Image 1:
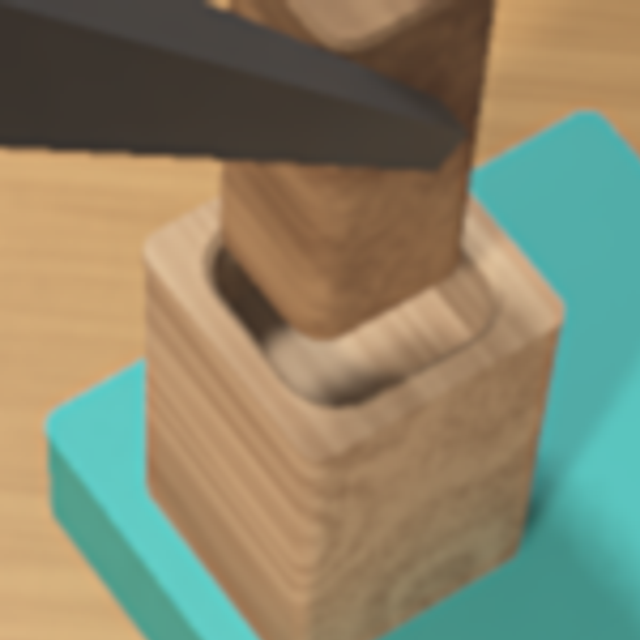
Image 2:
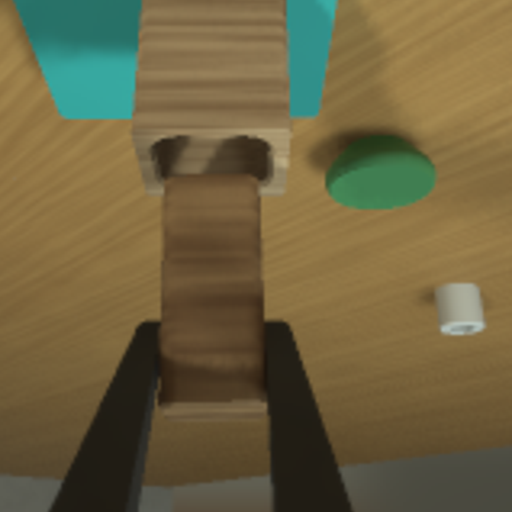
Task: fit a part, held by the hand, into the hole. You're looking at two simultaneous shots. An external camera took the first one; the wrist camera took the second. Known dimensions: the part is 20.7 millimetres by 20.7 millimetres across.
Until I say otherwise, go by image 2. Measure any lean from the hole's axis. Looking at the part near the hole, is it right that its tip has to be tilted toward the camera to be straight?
No
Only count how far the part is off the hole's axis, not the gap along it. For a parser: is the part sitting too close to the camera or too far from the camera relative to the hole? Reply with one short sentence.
It is too close to the camera.
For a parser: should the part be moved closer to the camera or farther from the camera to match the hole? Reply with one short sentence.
It should be moved farther from the camera.
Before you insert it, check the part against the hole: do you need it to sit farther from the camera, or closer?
Farther
